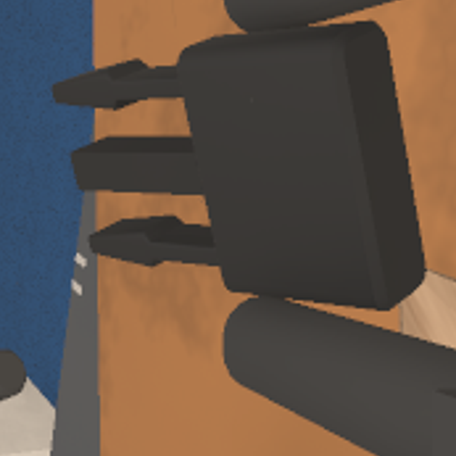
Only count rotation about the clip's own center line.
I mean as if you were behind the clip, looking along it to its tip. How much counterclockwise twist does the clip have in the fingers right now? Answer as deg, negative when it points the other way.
18.5
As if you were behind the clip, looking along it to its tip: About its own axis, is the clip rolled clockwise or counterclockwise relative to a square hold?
counterclockwise
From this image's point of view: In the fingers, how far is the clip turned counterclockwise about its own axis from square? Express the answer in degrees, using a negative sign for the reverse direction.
18.5
